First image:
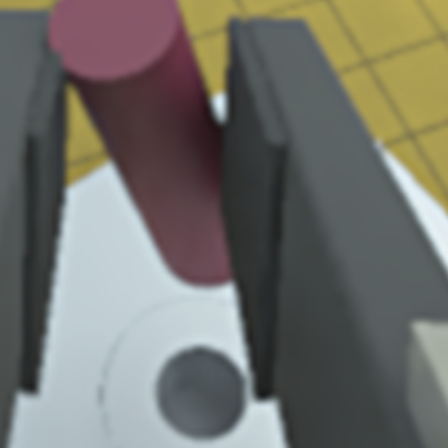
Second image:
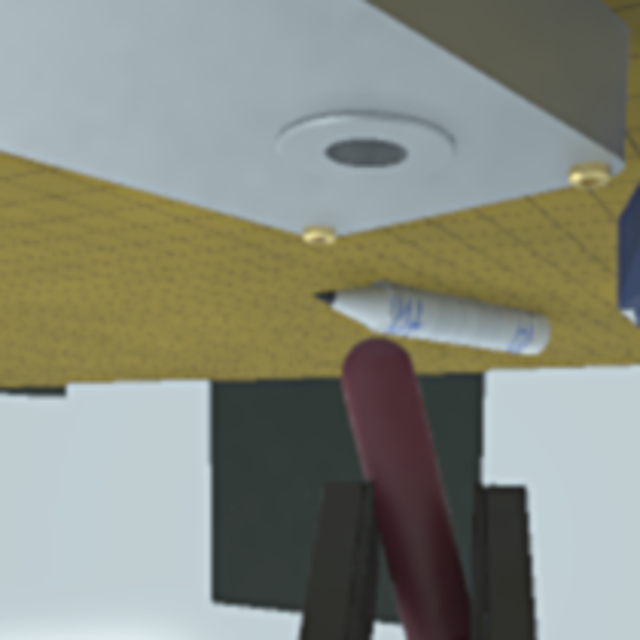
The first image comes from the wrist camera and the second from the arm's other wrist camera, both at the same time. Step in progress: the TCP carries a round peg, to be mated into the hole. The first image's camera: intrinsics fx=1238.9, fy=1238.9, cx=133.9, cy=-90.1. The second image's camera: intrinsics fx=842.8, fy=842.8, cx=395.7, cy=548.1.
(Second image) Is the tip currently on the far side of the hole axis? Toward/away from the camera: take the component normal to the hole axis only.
Yes

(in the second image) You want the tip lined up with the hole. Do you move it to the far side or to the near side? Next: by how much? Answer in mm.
Near side, 6.8 mm

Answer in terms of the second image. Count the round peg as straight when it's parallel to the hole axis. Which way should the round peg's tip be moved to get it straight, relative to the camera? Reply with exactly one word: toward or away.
toward

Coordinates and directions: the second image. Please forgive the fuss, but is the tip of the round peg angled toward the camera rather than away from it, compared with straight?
No

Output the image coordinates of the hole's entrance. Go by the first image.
[201, 392]

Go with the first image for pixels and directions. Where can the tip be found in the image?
[215, 257]

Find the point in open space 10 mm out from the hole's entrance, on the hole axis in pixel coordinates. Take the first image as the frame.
[207, 363]

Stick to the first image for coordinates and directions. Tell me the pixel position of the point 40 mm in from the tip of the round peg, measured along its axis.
[136, 73]

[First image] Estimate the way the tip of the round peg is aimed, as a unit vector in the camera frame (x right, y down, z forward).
[0.23, 0.62, 0.75]

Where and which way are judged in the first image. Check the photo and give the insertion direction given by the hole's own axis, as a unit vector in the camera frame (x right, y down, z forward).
[-0.03, 0.64, 0.77]

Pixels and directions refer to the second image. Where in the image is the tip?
[369, 338]

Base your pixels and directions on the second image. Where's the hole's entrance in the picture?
[366, 154]

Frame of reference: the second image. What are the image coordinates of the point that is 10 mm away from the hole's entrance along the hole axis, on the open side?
[365, 227]

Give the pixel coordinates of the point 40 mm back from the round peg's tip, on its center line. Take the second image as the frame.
[430, 592]

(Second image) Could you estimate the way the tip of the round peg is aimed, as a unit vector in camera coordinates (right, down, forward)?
[-0.24, -0.97, -0.08]

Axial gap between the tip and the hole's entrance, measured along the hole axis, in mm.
24.5 mm

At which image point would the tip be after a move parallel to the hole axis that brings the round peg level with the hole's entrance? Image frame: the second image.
[370, 170]

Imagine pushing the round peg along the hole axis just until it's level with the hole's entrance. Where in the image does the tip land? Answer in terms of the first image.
[201, 338]
